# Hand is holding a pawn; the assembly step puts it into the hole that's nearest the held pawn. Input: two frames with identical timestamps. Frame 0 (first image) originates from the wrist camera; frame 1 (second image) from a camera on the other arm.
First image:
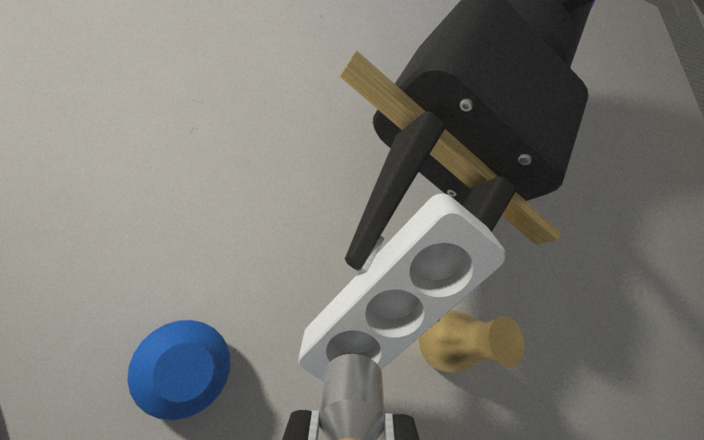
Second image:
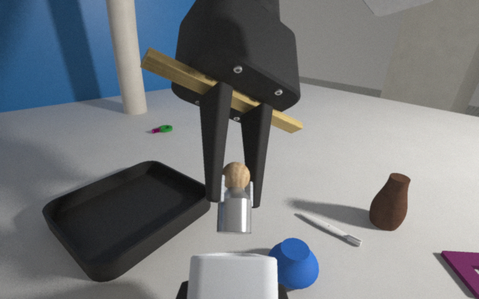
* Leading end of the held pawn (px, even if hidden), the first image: (353, 374)
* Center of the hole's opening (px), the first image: (353, 352)
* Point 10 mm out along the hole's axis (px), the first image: (352, 374)
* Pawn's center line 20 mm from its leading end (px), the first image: (351, 430)
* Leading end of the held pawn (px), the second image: (234, 233)
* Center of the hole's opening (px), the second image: (233, 253)
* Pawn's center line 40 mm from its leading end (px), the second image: (235, 164)
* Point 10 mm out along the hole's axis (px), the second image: (234, 233)
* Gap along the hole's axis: 10.2 mm
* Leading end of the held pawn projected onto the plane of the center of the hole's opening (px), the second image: (233, 253)
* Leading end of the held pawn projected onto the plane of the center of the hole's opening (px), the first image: (353, 352)
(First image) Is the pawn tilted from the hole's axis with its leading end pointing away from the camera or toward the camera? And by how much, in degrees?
0 deg
